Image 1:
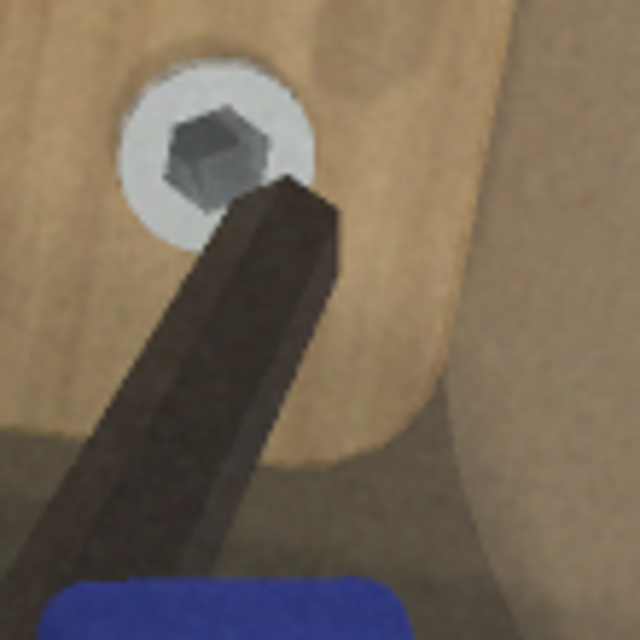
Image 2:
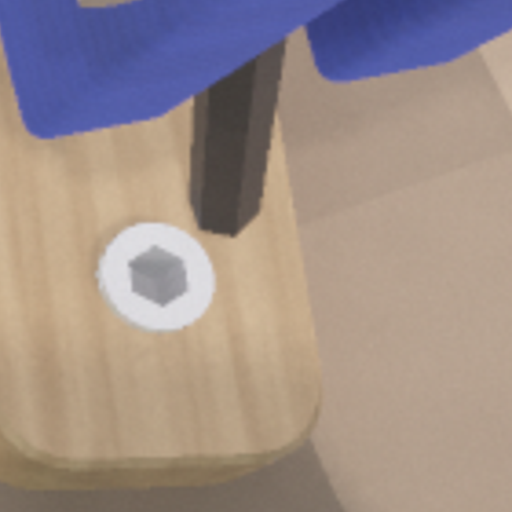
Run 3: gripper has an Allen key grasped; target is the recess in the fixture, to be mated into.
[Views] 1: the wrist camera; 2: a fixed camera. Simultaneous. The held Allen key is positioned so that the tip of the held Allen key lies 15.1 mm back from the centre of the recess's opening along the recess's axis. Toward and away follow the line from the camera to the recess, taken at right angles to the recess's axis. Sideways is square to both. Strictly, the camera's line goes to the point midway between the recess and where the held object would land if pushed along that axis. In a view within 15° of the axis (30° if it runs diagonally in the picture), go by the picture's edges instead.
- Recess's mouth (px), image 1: [217, 160]
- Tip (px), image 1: [287, 232]
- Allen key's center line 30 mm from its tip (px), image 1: [165, 469]
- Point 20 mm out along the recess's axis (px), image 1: [284, 312]
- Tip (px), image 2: [223, 207]
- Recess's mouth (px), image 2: [158, 275]
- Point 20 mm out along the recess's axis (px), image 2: [240, 214]
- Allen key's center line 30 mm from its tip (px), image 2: [235, 96]
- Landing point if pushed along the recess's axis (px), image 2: [162, 255]
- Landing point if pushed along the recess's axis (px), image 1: [236, 125]
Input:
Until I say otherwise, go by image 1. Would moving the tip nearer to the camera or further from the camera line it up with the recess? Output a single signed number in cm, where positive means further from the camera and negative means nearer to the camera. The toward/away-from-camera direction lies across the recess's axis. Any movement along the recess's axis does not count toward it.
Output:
+0.14
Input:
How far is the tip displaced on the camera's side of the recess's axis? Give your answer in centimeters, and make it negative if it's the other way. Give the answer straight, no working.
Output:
+0.14
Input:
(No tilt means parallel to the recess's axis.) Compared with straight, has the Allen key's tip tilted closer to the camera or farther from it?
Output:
Farther from the camera.
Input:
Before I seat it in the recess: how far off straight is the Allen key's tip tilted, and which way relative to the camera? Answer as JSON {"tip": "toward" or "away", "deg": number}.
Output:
{"tip": "away", "deg": 12.6}
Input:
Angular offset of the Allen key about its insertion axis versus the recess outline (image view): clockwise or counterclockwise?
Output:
counterclockwise
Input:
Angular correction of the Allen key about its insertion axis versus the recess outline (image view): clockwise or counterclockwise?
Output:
clockwise
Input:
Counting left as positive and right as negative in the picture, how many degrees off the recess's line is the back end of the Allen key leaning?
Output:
16.7°
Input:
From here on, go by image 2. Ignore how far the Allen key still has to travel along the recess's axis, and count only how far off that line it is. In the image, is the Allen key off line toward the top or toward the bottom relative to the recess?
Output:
Toward the top
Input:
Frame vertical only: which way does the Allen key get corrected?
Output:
Toward the bottom
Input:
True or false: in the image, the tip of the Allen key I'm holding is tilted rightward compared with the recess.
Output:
True
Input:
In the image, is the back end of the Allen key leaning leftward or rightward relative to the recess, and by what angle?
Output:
Leftward, 20.9°
